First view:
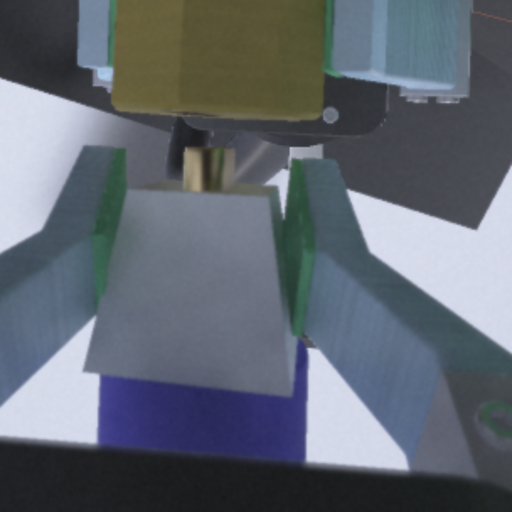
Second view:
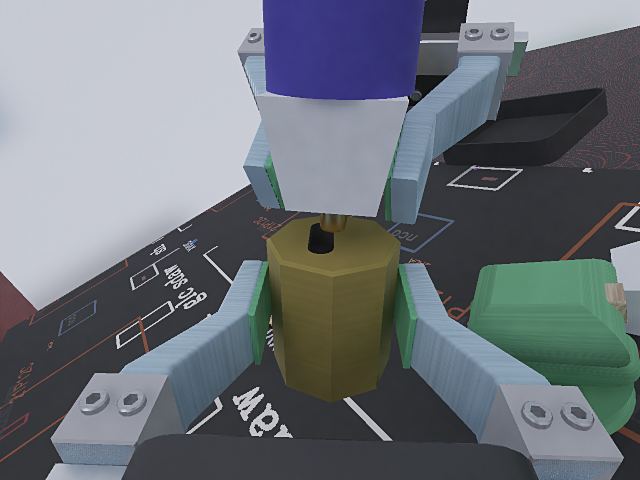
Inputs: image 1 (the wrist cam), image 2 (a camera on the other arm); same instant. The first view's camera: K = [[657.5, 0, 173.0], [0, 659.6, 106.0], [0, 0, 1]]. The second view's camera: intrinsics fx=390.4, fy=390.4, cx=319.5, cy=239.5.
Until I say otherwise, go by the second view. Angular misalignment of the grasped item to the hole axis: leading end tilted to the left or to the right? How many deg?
left, 1°
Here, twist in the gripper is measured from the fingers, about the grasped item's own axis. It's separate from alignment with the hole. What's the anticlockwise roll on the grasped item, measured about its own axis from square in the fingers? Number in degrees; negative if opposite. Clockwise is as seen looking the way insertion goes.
9
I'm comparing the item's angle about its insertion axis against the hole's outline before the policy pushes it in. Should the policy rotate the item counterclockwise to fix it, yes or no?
Yes.
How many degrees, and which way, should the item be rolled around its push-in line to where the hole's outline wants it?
7° counterclockwise.
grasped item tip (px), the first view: (211, 147)
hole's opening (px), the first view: (192, 113)
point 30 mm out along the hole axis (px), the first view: (185, 257)
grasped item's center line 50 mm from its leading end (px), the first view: (203, 394)
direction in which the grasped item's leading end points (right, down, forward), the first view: [0.04, -1.00, 0.05]
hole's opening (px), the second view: (321, 237)
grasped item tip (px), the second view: (335, 218)
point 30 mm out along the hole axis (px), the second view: (321, 148)
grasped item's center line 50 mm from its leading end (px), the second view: (341, 51)
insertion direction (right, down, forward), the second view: [0.00, 0.90, 0.44]
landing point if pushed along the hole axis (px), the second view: (335, 236)
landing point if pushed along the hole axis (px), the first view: (213, 114)
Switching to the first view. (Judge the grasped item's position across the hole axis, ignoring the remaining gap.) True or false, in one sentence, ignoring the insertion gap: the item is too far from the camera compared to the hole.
False, it is not too far from the camera.
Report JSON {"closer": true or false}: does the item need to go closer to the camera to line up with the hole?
{"closer": false}
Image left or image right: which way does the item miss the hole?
Image right
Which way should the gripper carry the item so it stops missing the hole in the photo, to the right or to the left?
It should carry it to the left.
